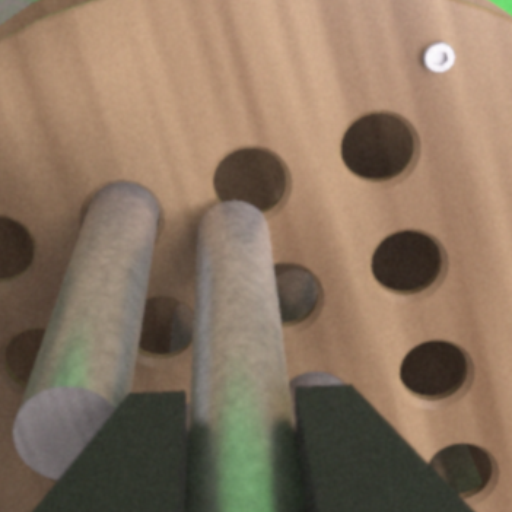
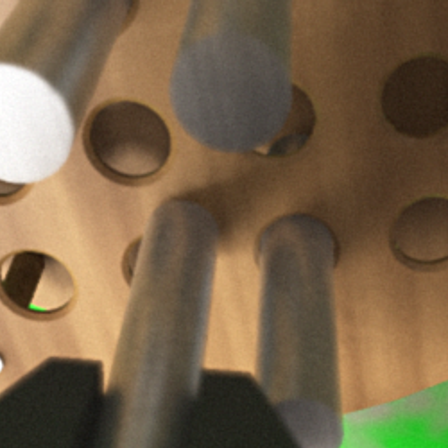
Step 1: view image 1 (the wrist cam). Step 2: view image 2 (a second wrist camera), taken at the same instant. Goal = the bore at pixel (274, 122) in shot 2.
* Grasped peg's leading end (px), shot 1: (233, 233)
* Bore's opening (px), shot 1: (160, 331)
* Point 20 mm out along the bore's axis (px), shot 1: (146, 452)
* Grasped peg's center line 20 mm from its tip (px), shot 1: (237, 335)
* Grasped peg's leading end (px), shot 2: (182, 234)
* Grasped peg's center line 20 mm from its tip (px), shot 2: (166, 326)
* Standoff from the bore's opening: 1.3 mm
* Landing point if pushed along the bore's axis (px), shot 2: (183, 229)
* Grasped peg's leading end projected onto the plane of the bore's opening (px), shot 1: (233, 228)
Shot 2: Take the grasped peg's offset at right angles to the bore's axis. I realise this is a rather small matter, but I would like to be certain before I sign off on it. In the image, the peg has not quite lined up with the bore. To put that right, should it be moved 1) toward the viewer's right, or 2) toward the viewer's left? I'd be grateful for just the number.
1
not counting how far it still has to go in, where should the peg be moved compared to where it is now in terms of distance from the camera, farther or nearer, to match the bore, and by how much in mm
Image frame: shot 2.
nearer, 15.4 mm
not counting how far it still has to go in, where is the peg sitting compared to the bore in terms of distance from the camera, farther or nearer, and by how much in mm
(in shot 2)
farther, 15.4 mm
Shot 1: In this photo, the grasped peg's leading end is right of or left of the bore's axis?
Right
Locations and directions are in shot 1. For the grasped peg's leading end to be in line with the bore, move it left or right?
Left
